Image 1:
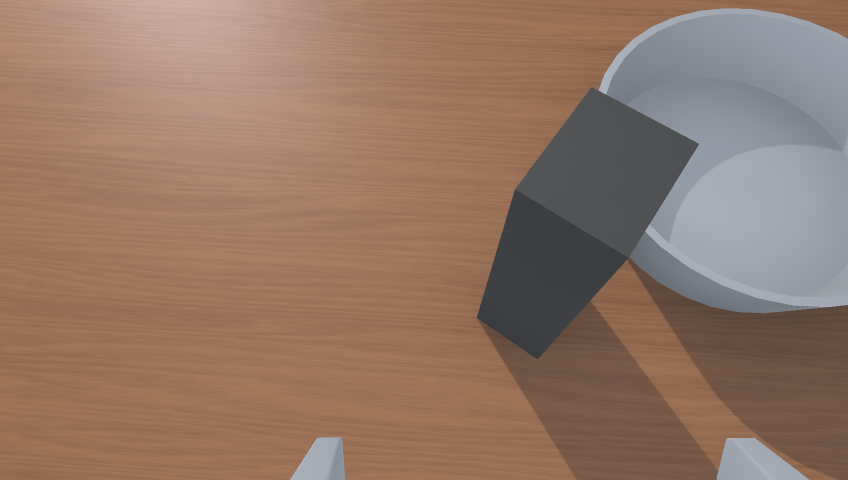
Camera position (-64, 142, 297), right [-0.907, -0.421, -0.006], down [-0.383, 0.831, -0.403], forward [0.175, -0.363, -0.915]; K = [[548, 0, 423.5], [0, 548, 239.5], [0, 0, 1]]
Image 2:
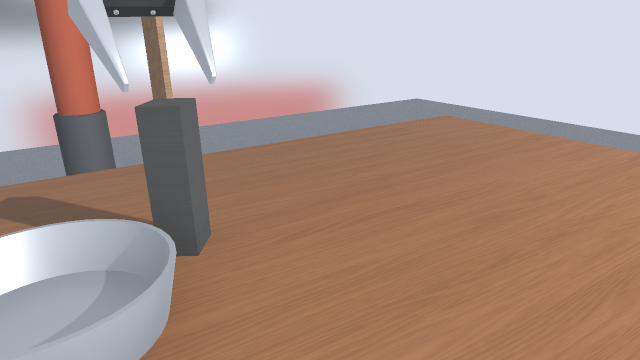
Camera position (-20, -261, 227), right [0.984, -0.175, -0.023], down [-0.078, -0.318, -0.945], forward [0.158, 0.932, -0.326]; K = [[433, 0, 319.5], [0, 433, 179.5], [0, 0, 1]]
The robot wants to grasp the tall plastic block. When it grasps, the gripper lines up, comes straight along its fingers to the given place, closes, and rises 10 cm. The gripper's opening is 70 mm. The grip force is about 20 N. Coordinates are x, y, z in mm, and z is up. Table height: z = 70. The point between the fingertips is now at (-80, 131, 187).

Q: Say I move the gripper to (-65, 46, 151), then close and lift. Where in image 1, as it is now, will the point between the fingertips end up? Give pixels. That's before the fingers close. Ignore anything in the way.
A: (561, 171)

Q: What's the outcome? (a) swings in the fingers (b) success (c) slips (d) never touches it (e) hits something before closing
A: b

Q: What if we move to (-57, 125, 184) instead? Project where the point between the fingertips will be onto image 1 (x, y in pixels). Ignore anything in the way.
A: (433, 381)

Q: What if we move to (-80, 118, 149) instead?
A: (523, 417)

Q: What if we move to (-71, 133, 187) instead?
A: (484, 452)

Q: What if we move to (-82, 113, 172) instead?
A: (557, 386)

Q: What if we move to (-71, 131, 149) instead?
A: (474, 449)

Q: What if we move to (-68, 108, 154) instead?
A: (497, 357)

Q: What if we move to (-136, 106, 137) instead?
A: (730, 470)
